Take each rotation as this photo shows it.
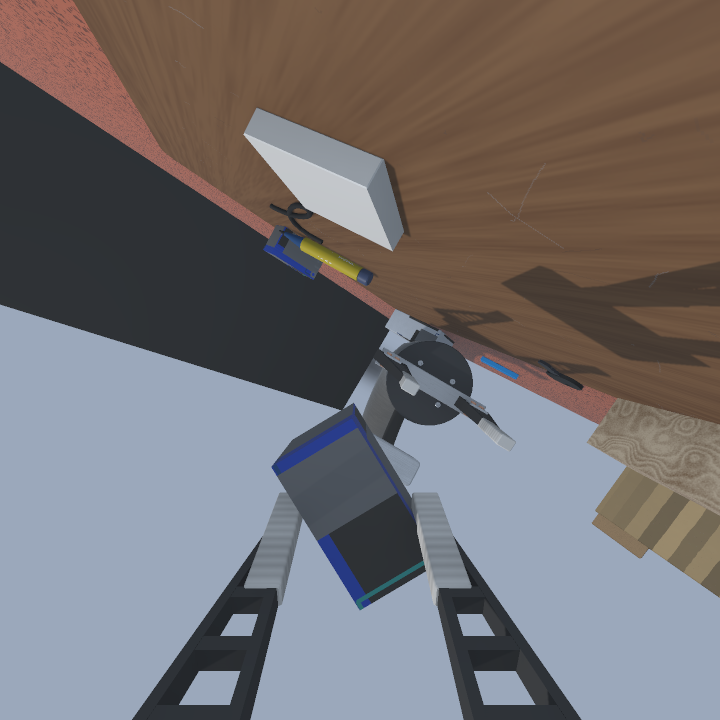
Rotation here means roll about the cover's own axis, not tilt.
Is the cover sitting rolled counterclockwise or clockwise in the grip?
counterclockwise
